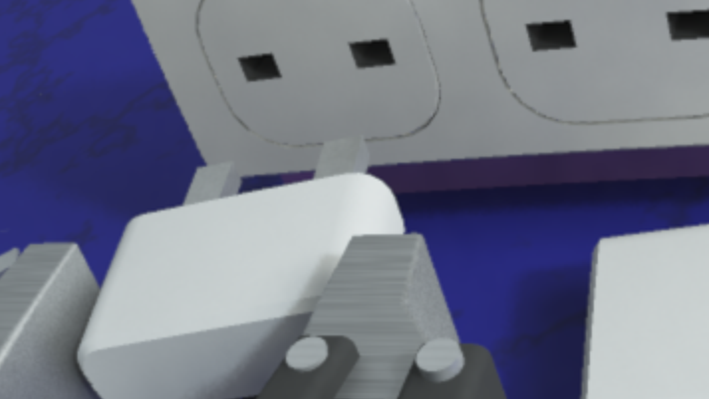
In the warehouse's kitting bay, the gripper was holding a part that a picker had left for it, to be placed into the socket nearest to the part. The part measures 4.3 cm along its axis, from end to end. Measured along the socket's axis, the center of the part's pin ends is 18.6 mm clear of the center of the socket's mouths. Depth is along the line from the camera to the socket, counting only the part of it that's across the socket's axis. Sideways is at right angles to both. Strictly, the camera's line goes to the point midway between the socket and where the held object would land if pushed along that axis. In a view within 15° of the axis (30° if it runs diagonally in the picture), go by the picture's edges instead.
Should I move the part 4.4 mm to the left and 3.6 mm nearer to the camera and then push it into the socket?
No. Swing the part's tail end 8 degrees to the left and 9 degrees further from the camera, pivoting on its leading end. Roll it 2 degrees anticlockwise, as seen from its tail end. Then make that move, and guide it straight in.

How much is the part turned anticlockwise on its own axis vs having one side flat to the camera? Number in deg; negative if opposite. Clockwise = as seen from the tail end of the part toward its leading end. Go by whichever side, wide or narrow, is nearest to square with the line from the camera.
35
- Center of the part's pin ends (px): (282, 159)
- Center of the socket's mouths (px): (314, 60)
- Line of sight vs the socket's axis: 42 degrees
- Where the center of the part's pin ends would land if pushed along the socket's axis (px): (326, 89)
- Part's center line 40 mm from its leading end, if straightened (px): (173, 353)
